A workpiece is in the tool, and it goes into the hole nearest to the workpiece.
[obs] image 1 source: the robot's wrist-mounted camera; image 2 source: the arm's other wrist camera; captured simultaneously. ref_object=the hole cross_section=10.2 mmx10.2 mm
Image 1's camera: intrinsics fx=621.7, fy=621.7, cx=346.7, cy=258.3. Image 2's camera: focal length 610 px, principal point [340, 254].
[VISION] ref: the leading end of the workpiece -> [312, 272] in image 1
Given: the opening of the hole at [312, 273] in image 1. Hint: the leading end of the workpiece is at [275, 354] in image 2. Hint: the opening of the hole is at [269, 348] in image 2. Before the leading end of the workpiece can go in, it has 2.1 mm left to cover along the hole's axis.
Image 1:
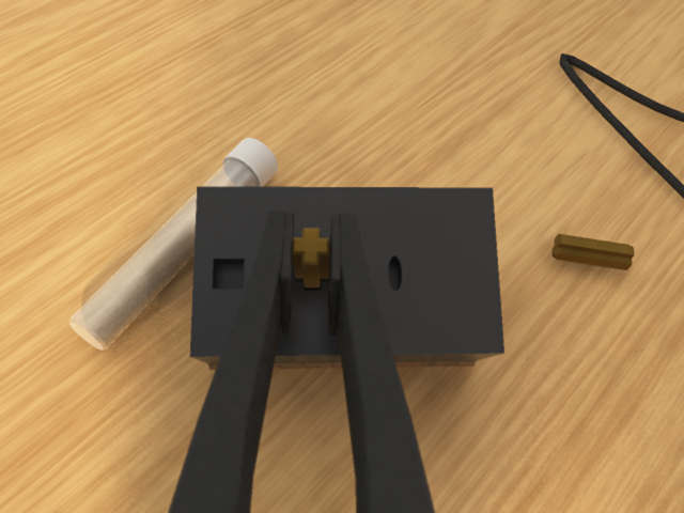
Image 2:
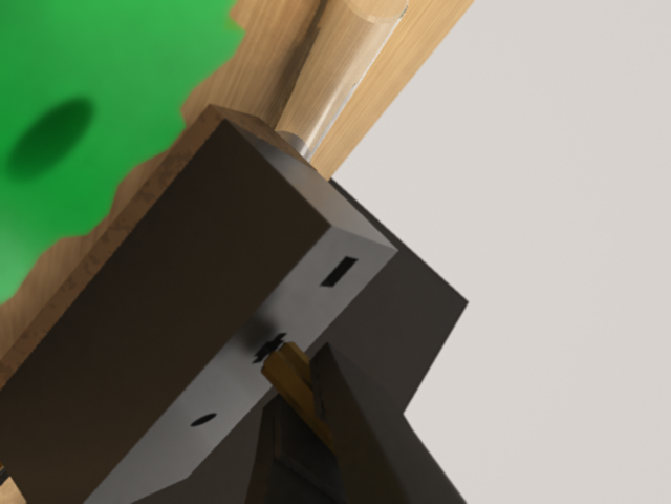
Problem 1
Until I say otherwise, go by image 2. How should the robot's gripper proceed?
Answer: It's lined up and straight, so slide it straight in.
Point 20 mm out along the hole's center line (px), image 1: [312, 258]
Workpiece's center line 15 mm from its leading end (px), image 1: [311, 259]
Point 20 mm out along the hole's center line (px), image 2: [325, 412]
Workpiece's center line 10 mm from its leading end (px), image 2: [303, 385]
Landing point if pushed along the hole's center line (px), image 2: [269, 348]
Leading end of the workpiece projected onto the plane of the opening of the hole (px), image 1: [312, 273]
